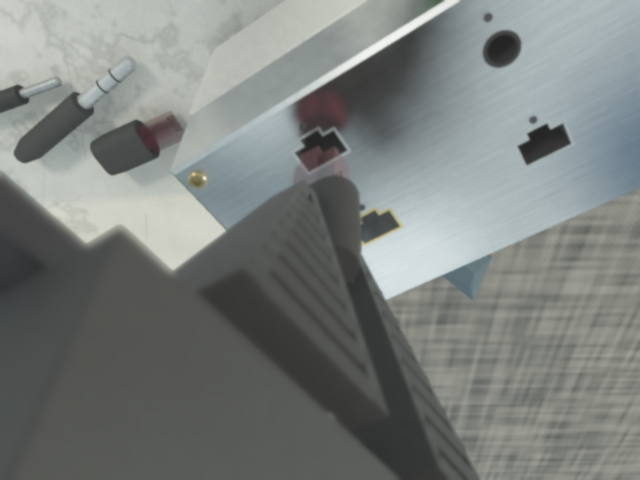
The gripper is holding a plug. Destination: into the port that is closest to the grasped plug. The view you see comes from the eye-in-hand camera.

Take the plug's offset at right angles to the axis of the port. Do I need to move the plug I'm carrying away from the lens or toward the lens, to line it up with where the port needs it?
I need to move it away from the lens.
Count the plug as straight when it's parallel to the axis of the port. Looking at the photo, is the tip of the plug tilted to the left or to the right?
To the right.
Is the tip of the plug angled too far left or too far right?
Too far right
